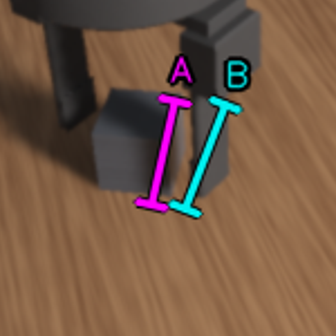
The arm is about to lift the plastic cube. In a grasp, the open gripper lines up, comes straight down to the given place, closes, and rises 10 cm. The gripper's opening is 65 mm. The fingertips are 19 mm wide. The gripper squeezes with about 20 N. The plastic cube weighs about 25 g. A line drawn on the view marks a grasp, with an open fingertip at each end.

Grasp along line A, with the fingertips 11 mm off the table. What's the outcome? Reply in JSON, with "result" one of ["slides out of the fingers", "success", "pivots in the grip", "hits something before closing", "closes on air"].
{"result": "success"}
